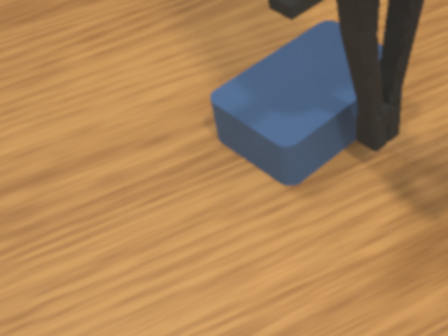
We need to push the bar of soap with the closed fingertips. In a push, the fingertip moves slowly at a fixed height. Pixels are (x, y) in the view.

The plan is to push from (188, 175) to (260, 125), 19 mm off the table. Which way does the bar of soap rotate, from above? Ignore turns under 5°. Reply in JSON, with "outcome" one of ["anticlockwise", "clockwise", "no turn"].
{"outcome": "no turn"}
